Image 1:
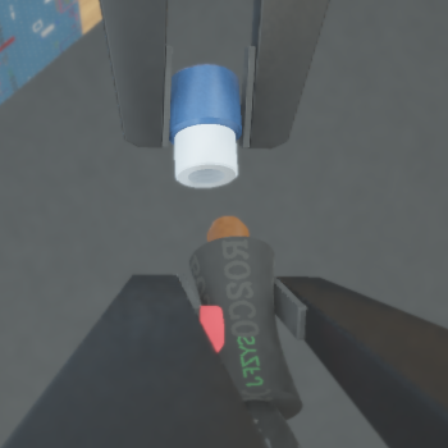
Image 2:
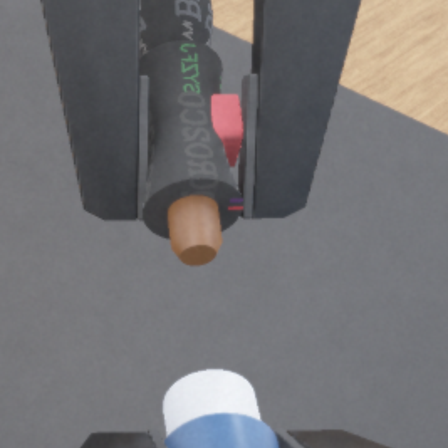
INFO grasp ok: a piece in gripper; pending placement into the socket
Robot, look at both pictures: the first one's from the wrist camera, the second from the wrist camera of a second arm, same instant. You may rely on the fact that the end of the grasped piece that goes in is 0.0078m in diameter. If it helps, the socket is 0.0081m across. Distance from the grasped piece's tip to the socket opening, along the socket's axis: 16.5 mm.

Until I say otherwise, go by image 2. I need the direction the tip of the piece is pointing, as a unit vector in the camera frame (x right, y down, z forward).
[0.01, 0.88, -0.47]
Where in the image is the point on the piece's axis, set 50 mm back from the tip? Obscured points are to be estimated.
(170, 24)
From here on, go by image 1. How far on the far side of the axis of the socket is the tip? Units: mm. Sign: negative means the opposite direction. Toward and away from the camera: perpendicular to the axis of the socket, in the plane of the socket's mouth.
-14.2
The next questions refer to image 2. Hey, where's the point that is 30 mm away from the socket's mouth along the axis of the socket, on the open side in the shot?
(184, 276)
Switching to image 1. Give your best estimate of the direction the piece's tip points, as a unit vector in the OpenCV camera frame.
[0.01, -0.80, 0.61]
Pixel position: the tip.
(226, 224)
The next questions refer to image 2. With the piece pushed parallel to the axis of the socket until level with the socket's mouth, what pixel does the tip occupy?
(213, 327)
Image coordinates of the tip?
(197, 255)
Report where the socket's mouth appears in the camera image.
(208, 400)
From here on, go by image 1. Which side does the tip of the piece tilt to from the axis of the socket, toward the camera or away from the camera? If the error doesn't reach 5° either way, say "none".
Away
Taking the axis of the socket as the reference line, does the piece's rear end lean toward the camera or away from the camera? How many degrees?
Toward, 18°
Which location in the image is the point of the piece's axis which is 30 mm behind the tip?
(246, 367)
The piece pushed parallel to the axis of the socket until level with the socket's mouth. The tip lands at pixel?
(222, 147)
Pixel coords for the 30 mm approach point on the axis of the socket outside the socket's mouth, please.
(212, 309)
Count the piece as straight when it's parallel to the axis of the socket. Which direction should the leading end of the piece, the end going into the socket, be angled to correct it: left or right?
right
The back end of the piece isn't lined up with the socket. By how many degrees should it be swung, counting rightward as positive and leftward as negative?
-4°
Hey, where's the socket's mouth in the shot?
(206, 176)
